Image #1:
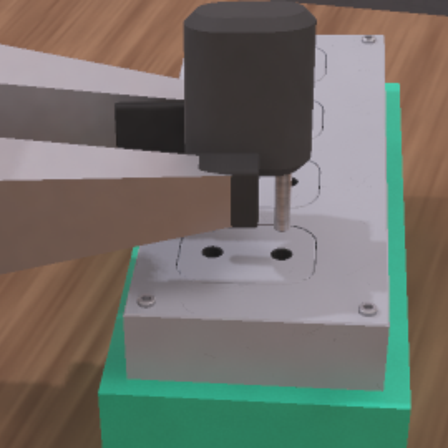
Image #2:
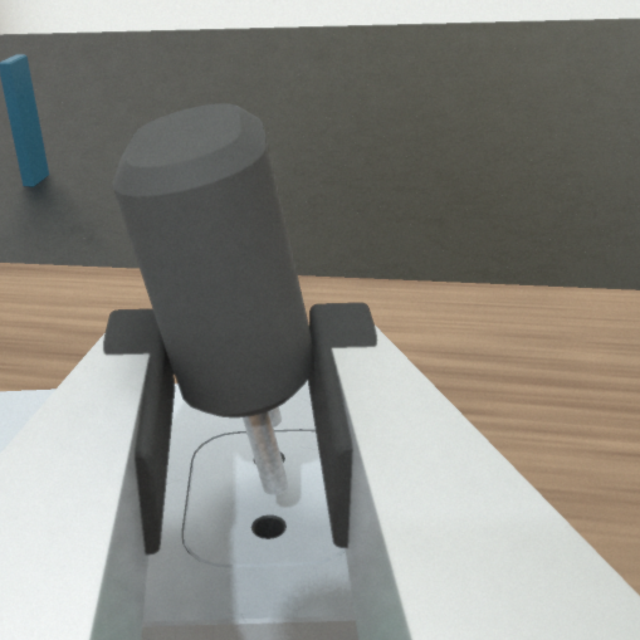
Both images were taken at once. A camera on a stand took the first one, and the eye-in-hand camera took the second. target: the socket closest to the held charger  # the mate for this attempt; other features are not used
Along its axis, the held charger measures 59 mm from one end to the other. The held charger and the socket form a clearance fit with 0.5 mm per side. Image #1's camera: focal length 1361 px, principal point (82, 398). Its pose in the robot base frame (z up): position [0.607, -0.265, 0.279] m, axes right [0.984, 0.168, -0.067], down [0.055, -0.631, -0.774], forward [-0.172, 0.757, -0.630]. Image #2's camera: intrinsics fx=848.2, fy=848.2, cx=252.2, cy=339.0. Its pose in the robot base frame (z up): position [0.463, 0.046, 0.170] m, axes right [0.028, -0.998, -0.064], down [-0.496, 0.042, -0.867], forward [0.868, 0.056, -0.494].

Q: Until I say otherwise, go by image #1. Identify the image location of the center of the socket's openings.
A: (246, 253)
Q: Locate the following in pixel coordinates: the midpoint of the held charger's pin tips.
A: (246, 229)
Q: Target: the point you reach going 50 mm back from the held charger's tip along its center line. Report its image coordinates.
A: (249, 46)
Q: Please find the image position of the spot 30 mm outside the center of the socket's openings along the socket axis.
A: (247, 157)
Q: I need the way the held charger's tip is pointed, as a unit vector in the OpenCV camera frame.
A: [0.05, 0.87, 0.50]
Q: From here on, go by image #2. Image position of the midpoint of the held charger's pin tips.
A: (273, 453)
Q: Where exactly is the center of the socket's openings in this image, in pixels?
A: (269, 491)
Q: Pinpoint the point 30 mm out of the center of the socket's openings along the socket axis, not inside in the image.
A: (259, 350)
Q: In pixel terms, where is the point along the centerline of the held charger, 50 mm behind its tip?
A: (201, 193)
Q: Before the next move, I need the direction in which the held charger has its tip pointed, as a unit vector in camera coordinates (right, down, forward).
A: [0.23, 0.84, 0.48]
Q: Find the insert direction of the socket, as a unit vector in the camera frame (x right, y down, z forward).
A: [0.06, 0.87, 0.49]
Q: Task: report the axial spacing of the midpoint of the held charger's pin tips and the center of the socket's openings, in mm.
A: 8.5 mm
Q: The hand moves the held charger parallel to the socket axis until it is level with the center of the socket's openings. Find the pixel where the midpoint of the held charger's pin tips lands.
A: (276, 491)
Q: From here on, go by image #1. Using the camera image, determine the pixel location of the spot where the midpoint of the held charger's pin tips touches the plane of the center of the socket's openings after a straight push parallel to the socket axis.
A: (246, 255)
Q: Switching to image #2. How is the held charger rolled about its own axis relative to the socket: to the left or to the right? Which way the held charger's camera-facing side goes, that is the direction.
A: right
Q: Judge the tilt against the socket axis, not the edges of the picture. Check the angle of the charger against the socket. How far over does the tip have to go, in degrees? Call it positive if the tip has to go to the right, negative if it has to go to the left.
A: -9°
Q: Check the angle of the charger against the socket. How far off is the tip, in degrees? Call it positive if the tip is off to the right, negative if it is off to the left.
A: +9°
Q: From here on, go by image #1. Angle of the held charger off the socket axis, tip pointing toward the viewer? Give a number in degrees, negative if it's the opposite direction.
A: 9
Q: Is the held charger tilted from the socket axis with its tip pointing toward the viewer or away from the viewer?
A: toward
